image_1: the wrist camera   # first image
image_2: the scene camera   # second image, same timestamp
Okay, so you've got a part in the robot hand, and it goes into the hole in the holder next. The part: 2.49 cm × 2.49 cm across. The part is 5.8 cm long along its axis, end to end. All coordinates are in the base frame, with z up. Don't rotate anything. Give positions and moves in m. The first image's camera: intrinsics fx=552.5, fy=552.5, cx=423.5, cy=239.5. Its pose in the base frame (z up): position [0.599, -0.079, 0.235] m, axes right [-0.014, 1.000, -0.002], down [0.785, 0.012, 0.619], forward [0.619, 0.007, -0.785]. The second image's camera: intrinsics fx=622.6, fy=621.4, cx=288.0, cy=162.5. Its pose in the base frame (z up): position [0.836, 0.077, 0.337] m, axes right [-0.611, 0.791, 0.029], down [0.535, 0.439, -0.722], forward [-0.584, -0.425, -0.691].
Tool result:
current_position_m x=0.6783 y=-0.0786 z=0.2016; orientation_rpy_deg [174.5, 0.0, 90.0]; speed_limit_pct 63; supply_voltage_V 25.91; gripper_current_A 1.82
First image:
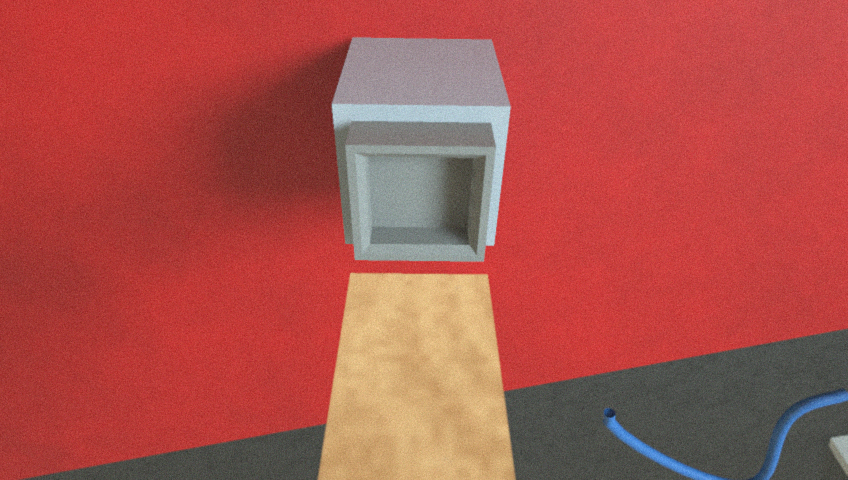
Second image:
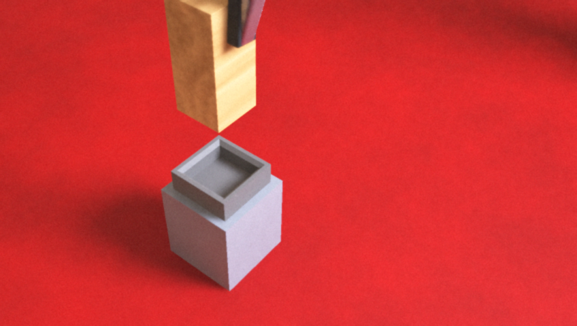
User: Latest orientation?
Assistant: [174.5, 0.0, 90.0]
